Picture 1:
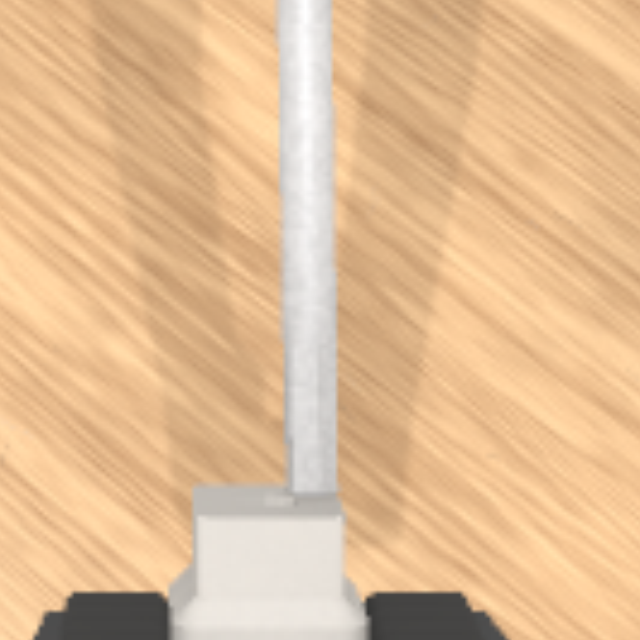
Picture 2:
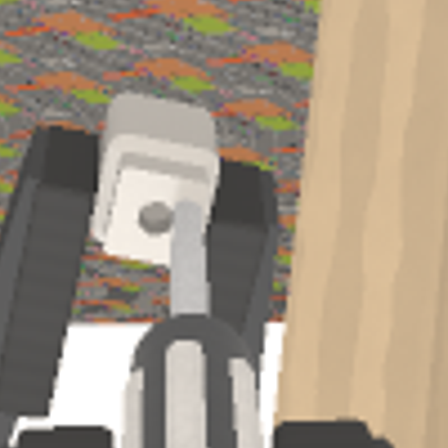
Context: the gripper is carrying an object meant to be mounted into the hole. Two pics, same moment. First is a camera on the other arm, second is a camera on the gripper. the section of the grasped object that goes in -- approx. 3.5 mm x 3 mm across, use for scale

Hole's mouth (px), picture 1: (266, 500)
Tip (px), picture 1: (311, 493)
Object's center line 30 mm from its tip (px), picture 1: (304, 35)
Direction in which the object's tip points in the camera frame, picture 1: [0.02, 1.00, 0.07]
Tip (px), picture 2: (186, 213)
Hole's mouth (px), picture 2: (155, 218)
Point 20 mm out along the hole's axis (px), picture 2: (157, 290)
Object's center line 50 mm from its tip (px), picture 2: (193, 407)
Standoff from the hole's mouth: 0.02 cm
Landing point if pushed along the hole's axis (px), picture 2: (186, 212)
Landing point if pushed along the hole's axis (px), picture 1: (311, 496)

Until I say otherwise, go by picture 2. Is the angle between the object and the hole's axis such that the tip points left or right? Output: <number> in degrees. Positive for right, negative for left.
0.7

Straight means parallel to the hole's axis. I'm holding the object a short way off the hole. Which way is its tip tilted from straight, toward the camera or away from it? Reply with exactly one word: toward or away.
away

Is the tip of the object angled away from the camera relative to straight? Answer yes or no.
yes

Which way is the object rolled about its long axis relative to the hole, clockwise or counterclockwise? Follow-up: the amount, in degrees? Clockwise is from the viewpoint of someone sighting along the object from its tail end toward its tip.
Hard to tell from this view: probably between 16.0° clockwise and 19.0° counterclockwise. A closer look or another angle would help.

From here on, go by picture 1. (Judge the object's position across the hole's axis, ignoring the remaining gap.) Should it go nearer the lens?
Yes

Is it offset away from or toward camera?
Away
